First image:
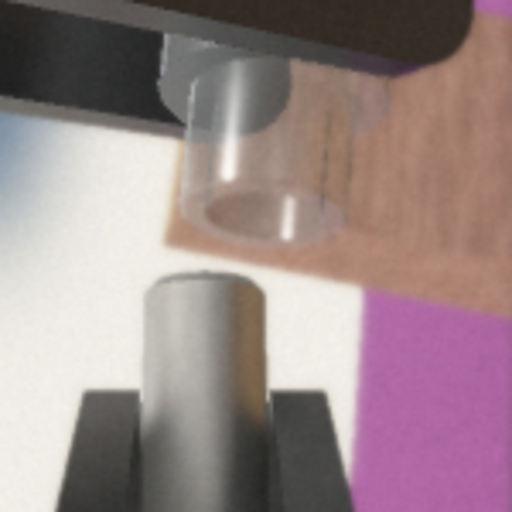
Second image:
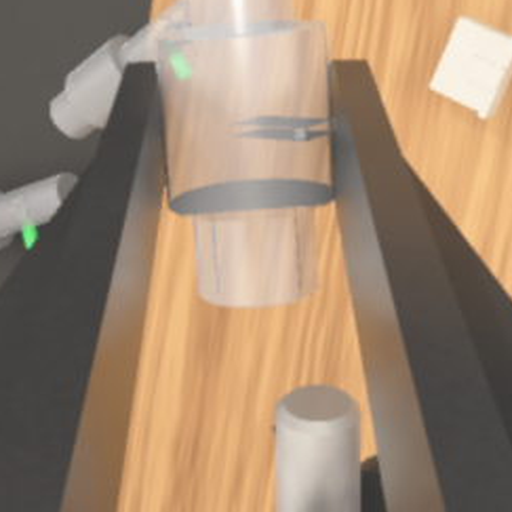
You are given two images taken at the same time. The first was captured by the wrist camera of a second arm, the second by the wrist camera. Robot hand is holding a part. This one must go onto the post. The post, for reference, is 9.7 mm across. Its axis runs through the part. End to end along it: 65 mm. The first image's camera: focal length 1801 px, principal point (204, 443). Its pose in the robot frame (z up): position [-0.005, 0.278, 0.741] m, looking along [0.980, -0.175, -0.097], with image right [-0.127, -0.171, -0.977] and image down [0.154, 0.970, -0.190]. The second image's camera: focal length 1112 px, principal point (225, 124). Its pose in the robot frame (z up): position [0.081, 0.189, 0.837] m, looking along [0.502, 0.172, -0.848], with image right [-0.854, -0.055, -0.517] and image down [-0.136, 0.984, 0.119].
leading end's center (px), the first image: (263, 216)
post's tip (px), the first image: (204, 282)
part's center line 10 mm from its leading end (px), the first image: (272, 110)
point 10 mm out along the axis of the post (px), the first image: (204, 159)
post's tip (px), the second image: (317, 402)
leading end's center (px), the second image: (259, 288)
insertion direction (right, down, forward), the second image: [0.03, 0.95, 0.32]
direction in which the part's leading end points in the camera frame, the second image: [0.08, 0.98, 0.17]
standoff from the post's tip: 8.8 mm
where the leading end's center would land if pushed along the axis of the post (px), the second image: (260, 353)
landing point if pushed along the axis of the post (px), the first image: (263, 316)
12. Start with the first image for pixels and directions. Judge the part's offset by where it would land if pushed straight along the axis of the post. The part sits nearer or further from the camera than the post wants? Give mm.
Further, 11.8 mm.
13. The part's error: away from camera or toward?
Away from the camera.
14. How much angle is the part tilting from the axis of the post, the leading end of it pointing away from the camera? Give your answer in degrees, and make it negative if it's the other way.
-7
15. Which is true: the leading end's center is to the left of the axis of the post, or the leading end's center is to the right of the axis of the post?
right
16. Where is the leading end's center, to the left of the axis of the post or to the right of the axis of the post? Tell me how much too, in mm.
4.8 mm right
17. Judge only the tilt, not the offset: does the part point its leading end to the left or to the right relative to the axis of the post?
left
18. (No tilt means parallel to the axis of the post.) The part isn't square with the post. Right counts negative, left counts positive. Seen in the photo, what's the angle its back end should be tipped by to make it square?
5°
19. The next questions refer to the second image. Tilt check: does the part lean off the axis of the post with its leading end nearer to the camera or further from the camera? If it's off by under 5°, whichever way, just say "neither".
nearer
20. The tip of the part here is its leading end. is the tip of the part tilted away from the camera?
no
